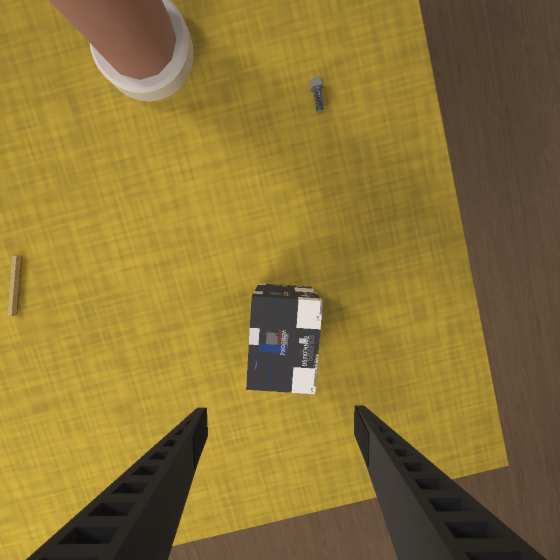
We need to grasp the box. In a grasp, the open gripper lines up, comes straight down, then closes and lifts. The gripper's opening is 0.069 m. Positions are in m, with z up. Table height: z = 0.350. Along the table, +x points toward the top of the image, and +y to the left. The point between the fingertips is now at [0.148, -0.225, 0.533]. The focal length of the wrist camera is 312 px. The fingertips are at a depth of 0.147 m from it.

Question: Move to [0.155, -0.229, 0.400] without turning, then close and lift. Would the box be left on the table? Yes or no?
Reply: No

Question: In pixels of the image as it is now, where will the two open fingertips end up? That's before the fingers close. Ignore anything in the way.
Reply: [245, 330] and [322, 329]

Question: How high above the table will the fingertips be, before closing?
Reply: 0.050 m
